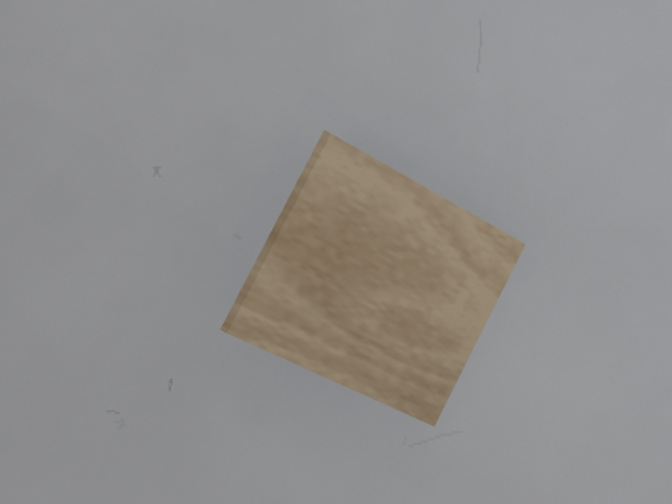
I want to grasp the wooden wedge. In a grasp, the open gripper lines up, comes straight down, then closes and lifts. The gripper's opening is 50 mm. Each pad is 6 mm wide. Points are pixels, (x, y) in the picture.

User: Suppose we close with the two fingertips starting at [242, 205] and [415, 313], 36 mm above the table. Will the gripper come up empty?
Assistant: Yes
